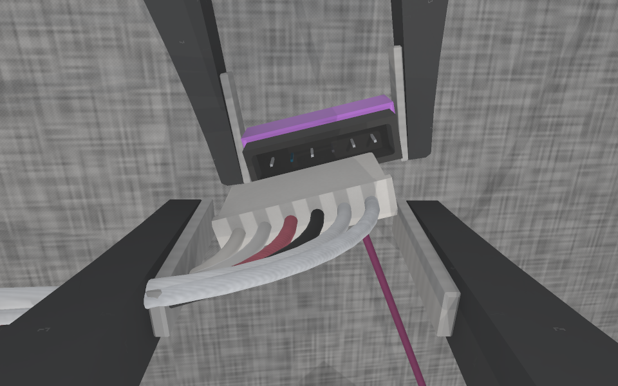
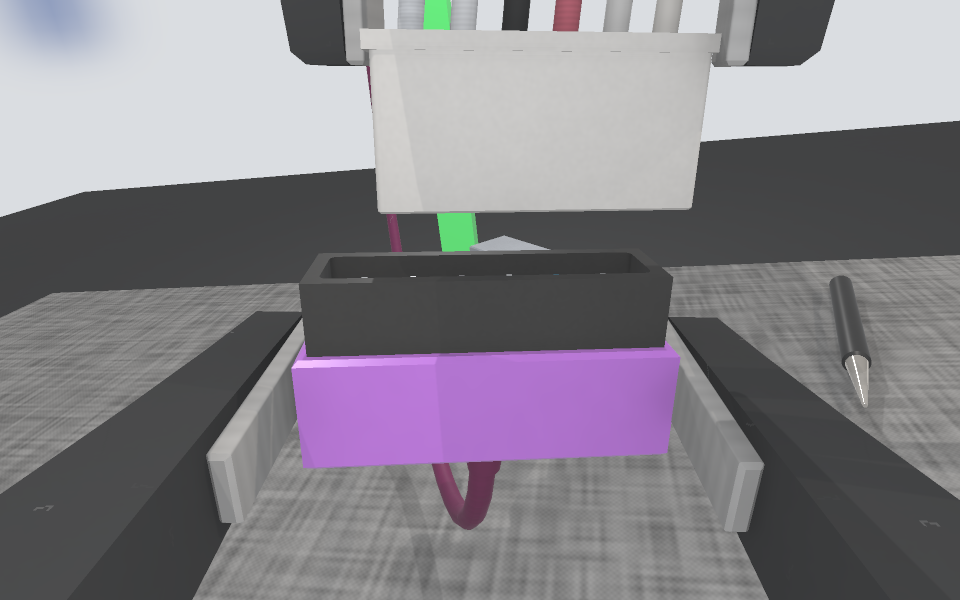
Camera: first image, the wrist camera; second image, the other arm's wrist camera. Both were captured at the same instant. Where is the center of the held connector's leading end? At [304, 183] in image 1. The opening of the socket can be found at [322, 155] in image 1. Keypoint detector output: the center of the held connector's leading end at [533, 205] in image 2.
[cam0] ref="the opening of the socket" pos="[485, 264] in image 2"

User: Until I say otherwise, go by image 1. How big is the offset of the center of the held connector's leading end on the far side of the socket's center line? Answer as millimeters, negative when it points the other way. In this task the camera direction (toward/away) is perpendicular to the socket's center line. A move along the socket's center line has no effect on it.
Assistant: 5.7
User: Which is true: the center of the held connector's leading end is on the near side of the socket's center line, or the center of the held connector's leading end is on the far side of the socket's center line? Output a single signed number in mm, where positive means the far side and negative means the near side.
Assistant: 5.7
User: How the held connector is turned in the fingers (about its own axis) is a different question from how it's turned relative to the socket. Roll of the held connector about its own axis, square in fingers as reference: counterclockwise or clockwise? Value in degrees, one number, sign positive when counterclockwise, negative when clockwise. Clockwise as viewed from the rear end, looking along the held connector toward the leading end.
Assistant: 15
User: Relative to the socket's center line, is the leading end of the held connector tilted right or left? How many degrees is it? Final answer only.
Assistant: 0°
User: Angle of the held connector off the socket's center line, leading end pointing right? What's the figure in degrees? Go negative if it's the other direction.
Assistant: 0
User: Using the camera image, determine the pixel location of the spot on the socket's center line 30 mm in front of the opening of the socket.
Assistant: [329, 199]
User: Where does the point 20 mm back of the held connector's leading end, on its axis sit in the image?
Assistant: [304, 217]
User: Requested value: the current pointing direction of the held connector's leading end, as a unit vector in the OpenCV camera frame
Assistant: [-0.01, -0.40, 0.92]
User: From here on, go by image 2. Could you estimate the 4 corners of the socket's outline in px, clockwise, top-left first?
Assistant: [330, 256], [629, 252], [653, 272], [317, 278]
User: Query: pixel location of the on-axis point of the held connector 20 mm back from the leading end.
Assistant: [539, 34]
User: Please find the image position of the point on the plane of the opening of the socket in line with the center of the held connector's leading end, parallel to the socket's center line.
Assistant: [531, 253]
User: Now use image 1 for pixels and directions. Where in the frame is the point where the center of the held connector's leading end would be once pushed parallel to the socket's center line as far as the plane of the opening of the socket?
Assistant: [304, 175]
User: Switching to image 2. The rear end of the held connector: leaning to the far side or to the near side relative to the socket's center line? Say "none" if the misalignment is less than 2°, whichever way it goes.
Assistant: none
